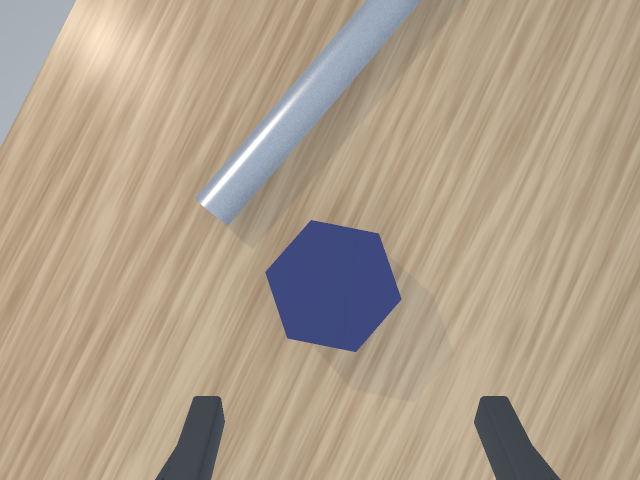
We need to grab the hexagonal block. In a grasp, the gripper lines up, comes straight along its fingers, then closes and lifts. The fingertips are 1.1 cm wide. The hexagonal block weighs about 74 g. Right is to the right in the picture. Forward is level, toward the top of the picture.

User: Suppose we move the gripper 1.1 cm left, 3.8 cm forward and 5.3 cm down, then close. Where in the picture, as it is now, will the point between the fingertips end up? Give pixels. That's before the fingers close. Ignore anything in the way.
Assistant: [318, 284]

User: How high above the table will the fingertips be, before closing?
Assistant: 1.9 cm

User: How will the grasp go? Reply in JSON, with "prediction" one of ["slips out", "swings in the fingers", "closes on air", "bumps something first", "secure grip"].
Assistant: {"prediction": "secure grip"}

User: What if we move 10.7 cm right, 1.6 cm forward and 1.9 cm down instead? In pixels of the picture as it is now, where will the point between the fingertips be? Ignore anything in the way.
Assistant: [626, 348]

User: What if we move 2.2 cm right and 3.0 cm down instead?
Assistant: [399, 381]

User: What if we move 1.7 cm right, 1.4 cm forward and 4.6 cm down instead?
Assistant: [378, 338]

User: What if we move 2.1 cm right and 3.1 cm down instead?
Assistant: [395, 380]

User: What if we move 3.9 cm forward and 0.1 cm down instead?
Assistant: [349, 290]
